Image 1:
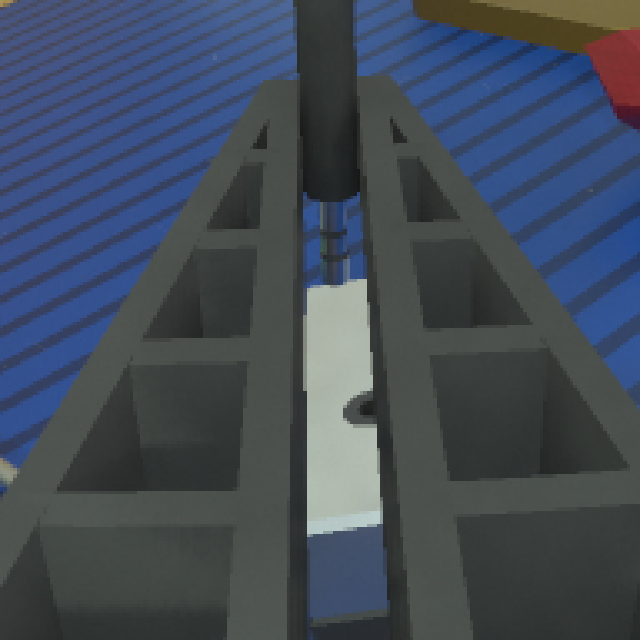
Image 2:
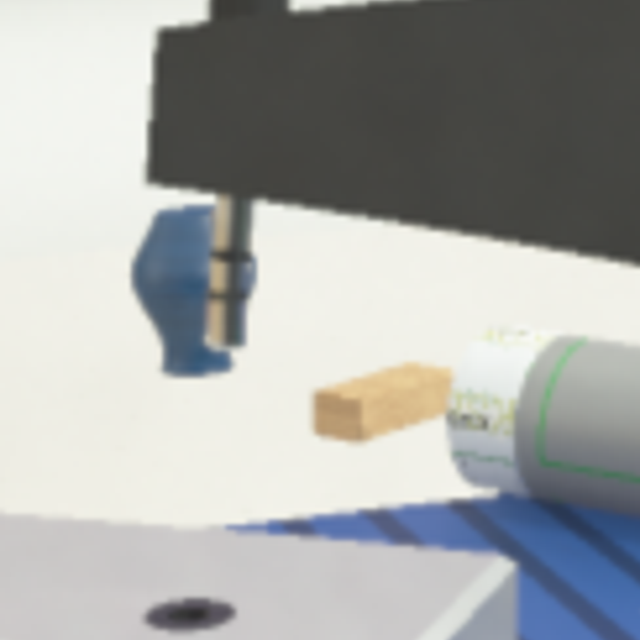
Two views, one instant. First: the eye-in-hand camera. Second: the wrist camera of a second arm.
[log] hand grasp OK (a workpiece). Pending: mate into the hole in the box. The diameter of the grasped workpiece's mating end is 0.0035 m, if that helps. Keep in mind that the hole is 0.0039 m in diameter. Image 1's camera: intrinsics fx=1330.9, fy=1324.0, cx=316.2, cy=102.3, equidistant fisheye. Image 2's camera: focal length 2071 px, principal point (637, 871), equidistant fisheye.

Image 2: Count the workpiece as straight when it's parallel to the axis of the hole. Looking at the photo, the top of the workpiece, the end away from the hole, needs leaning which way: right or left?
left
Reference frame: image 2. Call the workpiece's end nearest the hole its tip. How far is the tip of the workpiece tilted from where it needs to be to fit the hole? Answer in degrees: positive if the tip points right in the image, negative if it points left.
-5.4°
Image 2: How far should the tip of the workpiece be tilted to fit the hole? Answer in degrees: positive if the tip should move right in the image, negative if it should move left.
+5.4°
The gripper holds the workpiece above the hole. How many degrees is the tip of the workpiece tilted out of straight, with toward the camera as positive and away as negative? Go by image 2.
+9.9°
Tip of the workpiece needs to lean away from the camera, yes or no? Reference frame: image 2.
Yes
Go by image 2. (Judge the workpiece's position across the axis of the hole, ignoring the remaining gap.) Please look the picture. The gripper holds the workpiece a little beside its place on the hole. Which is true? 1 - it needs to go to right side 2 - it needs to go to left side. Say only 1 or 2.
2
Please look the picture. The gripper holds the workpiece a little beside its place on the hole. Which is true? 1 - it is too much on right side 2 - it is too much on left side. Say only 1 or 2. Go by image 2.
1
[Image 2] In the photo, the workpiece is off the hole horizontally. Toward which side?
The right side
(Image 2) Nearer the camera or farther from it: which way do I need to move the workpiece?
Farther from it.
